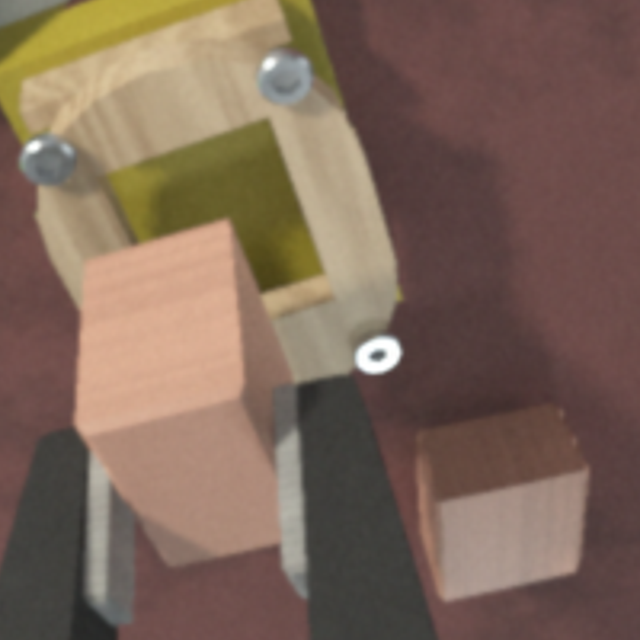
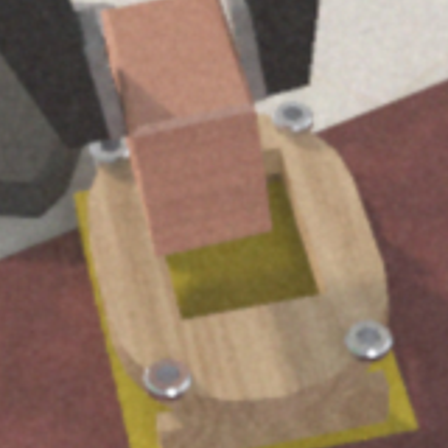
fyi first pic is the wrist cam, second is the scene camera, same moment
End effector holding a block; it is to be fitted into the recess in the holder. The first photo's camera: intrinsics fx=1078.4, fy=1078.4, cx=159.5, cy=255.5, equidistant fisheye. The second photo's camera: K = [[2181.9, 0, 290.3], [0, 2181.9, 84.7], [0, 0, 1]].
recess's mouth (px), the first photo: (222, 241)
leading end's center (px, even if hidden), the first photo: (194, 315)
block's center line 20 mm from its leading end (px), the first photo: (201, 458)
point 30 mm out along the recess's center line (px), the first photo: (259, 436)
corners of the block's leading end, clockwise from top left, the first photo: (95, 259), (223, 222), (283, 365), (169, 395)
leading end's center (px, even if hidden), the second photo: (196, 183)
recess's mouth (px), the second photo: (232, 230)
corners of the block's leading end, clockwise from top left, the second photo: (130, 137), (229, 115), (265, 231), (161, 255)
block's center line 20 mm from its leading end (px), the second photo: (179, 76)
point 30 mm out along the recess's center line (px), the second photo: (224, 71)
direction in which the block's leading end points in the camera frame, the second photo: [0.08, 0.71, 0.70]
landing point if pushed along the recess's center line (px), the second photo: (199, 237)
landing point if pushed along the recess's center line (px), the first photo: (185, 254)
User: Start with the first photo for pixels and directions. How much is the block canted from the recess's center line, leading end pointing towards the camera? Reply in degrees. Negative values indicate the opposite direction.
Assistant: 1
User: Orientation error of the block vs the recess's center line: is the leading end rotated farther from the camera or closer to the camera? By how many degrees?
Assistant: closer, 1°
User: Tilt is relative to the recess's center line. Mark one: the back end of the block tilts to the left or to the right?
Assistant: left
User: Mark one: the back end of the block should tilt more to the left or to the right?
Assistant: right
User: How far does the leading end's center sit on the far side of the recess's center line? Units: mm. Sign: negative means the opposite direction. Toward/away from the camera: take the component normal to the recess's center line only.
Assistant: 1.0
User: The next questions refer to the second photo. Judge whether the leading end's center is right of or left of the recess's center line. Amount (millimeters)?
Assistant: left, 4.6 mm
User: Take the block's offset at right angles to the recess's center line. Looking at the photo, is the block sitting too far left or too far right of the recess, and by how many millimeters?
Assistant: Too far left, 4.6 mm
